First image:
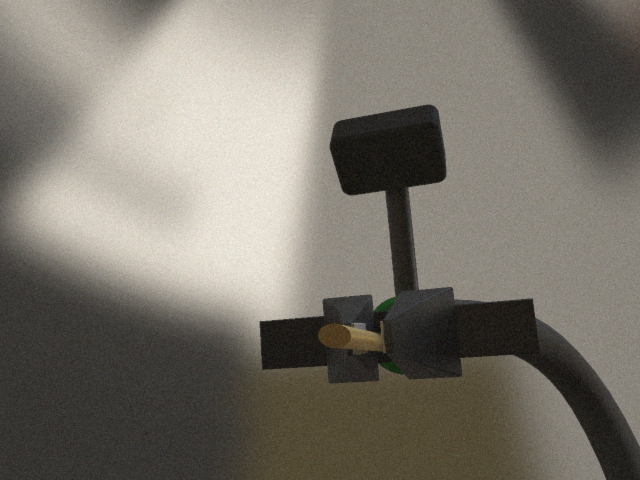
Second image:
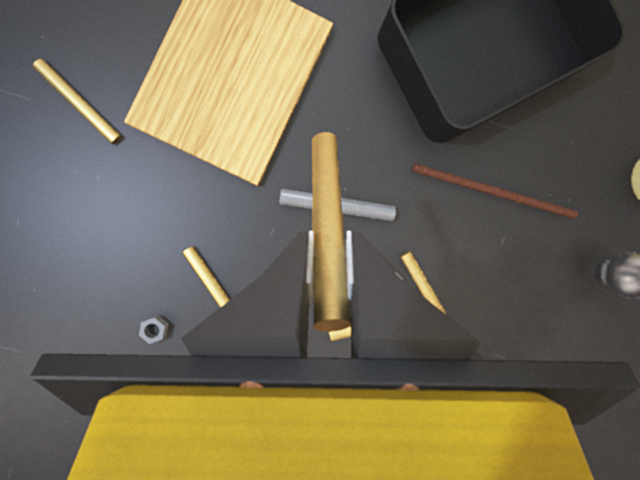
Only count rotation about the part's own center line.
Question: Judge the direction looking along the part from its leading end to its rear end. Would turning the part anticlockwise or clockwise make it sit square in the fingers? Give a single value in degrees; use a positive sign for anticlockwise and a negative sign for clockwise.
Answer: 8
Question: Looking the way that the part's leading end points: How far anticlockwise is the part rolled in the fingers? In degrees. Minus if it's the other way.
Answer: 8
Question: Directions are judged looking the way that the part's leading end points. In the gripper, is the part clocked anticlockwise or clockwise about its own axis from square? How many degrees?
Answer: anticlockwise, 8°
